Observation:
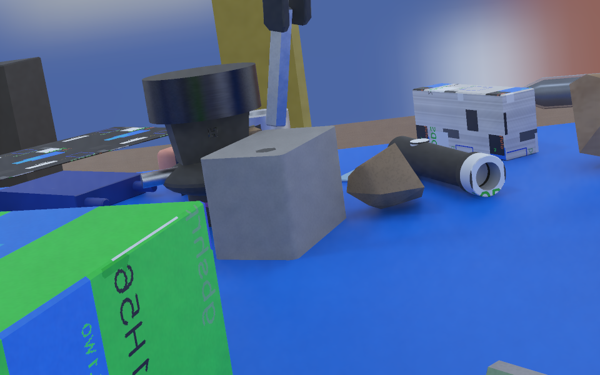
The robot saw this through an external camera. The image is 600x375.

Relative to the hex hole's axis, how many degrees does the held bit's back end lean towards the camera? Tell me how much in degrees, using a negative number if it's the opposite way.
1
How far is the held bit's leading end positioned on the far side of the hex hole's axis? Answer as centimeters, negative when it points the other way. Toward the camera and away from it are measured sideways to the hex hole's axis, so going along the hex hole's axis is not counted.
-1.02
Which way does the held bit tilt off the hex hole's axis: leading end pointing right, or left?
Left
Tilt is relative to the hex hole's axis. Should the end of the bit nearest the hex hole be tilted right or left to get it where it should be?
right
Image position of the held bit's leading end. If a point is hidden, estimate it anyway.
x=275, y=125
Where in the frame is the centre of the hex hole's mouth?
x=265, y=150
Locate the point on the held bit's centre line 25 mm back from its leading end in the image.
x=280, y=45
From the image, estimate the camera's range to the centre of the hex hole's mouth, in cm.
27.9 cm
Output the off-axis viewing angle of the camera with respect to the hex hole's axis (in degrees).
80 degrees
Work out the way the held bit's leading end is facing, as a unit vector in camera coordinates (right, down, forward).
[-0.06, 0.97, 0.23]
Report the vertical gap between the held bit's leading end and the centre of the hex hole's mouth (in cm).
0.93 cm
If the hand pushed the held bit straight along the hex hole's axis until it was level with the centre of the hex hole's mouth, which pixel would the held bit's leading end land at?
x=279, y=154
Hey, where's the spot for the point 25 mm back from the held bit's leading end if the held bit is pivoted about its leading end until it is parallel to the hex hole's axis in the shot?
x=264, y=45
